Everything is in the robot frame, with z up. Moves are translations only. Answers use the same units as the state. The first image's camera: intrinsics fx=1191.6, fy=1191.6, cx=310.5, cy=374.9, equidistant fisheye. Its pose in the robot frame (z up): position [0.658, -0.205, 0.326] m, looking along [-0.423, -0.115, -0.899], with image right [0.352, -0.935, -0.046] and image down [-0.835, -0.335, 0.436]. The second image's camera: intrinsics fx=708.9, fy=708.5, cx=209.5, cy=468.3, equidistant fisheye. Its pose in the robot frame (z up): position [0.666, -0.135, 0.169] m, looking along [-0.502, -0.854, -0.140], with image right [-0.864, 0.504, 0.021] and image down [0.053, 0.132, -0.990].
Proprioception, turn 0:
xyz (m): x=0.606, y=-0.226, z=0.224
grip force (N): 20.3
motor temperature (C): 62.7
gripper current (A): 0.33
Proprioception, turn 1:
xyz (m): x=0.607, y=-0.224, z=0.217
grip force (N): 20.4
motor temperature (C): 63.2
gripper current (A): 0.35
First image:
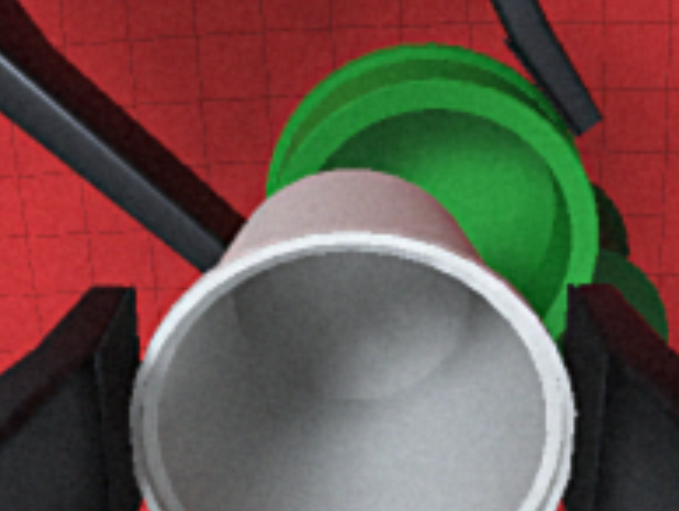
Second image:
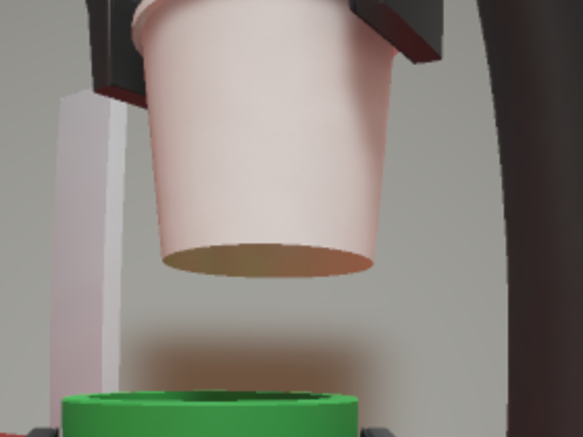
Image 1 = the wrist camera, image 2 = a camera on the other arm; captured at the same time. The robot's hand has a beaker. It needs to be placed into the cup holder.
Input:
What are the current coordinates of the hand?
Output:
x=0.607, y=-0.224, z=0.217
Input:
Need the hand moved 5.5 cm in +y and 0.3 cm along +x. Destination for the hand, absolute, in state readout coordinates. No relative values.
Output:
x=0.610, y=-0.169, z=0.217
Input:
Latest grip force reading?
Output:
20.4 N
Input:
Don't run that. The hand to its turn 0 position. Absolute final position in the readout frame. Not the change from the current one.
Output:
x=0.606, y=-0.226, z=0.224
